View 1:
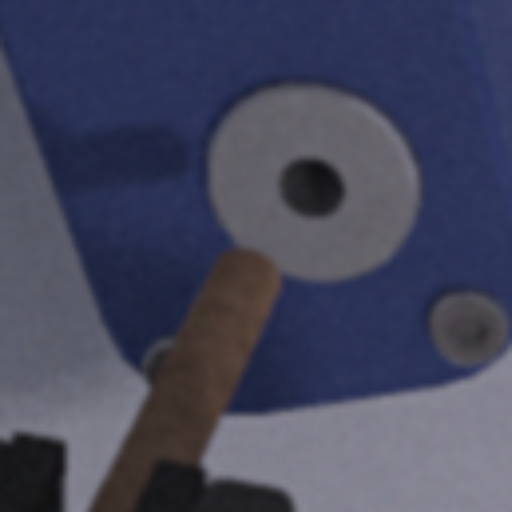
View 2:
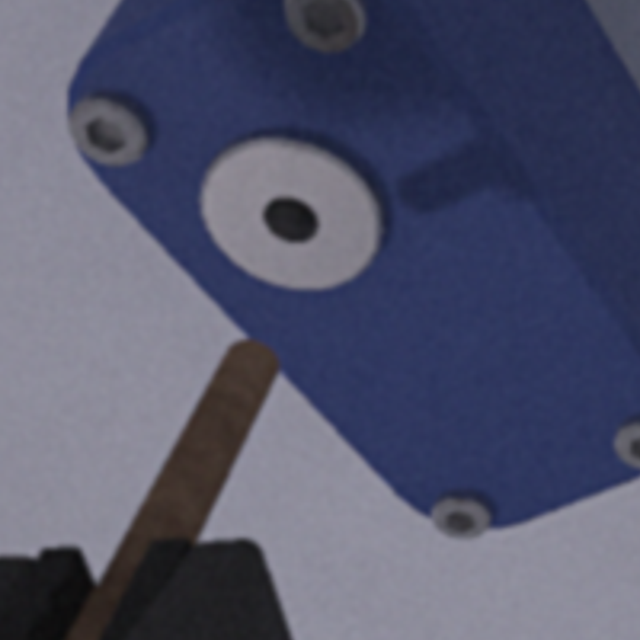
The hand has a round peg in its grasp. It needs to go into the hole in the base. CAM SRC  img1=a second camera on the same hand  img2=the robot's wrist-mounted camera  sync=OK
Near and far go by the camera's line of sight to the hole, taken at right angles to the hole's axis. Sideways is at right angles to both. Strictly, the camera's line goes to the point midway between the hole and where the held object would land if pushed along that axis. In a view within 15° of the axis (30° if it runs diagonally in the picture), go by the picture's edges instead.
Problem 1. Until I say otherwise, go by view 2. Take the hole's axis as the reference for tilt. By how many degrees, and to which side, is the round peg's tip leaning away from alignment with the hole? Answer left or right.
4 degrees, right

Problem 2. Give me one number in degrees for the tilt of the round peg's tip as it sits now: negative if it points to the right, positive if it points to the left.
-4°

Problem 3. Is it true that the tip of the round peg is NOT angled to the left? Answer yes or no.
yes

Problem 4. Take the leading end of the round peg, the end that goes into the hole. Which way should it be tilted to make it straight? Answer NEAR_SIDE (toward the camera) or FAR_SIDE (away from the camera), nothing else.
NEAR_SIDE

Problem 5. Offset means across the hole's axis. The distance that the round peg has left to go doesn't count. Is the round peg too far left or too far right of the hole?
right

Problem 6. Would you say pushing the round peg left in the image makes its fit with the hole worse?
No

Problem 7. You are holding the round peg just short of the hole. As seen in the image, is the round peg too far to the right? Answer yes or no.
Yes
